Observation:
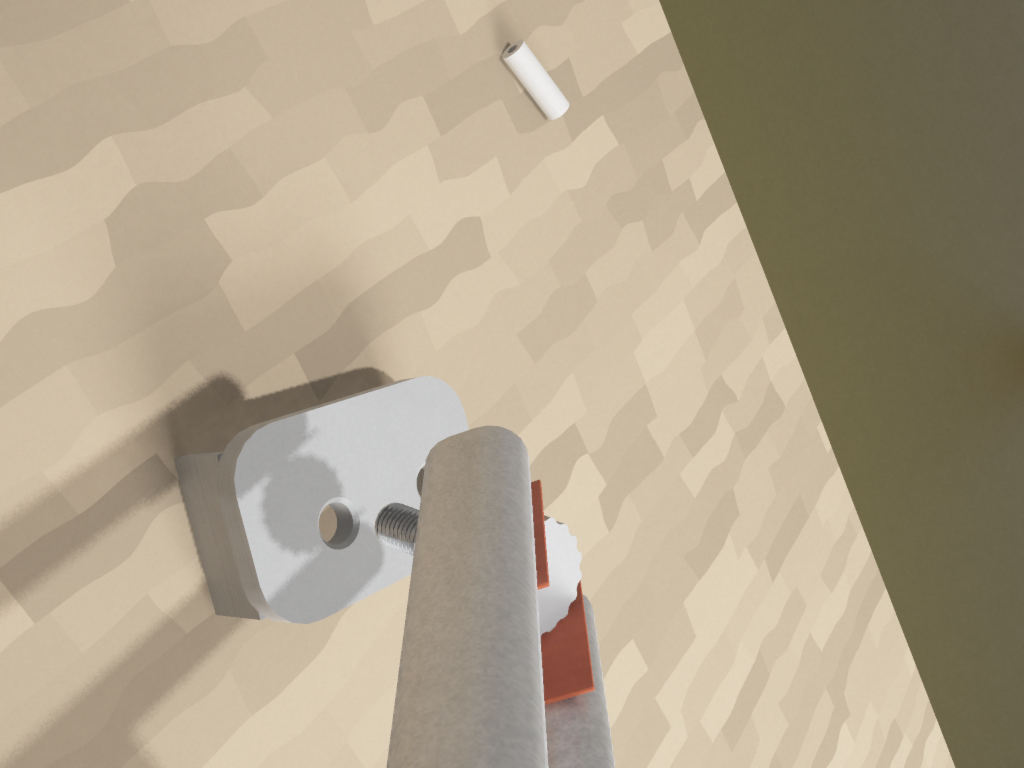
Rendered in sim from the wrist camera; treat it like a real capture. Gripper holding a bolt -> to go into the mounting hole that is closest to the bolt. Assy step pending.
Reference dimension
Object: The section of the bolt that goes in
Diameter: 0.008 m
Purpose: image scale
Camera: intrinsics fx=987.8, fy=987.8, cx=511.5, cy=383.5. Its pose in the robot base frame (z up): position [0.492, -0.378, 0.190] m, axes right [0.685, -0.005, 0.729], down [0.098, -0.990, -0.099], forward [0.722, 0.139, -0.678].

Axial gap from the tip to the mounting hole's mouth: 25.9 mm
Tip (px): [391, 523]
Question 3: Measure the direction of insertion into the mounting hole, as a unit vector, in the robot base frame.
[0.00, 0.00, -1.00]
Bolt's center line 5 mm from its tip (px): [407, 529]
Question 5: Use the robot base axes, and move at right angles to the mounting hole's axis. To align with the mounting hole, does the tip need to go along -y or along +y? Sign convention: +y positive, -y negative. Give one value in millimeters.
0.0
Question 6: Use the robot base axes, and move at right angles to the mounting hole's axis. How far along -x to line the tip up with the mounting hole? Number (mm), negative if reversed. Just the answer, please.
-7.6
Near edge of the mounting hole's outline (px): [321, 523]
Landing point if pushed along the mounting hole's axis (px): [308, 523]
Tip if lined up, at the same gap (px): [423, 522]
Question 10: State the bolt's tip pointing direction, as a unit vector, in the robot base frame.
[0.10, 0.21, -0.97]
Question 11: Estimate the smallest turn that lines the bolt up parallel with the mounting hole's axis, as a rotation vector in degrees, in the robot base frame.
[-12, 6, 0]
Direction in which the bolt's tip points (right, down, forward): [-0.64, -0.11, 0.76]
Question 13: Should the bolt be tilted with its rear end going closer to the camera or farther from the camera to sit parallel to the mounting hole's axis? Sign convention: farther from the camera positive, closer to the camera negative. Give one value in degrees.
5.9
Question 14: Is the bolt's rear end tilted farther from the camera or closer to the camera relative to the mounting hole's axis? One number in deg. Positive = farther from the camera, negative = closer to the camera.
-5.9
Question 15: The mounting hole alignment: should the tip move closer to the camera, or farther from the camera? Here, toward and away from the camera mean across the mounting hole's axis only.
Farther
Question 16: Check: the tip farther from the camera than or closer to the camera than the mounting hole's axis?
Closer
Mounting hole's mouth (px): [339, 523]
